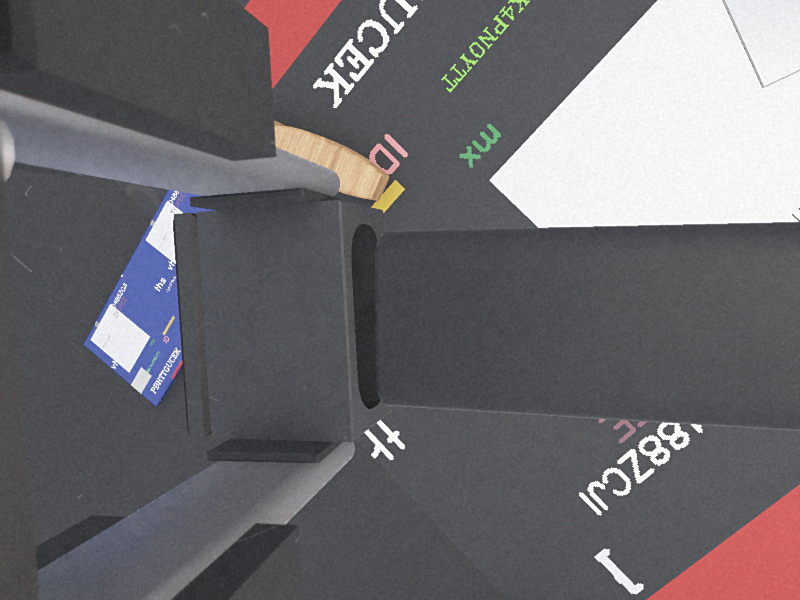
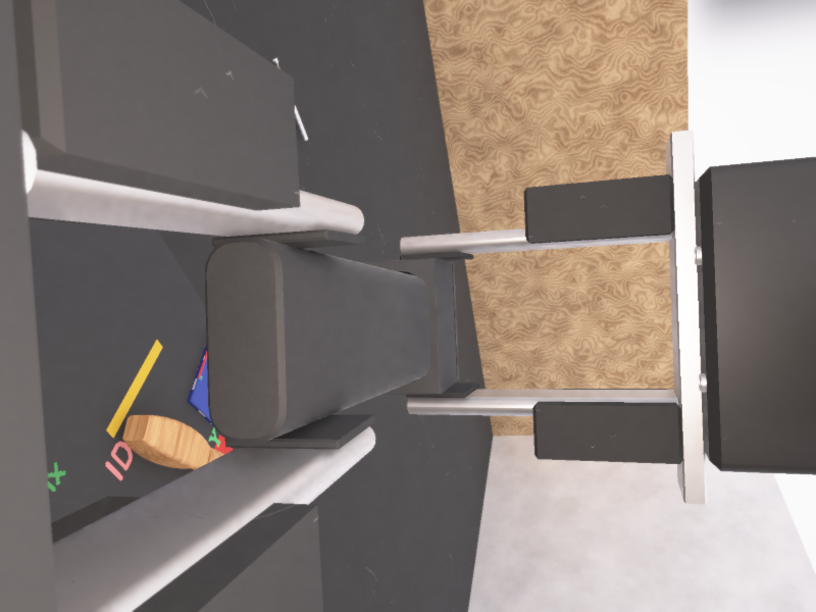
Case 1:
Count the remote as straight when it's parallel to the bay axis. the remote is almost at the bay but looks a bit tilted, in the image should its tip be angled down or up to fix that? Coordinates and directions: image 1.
its tip should be angled down.
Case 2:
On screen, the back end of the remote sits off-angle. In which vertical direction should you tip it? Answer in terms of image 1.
Up
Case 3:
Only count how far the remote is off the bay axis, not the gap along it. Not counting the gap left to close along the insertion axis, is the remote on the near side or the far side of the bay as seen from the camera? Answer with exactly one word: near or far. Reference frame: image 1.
near
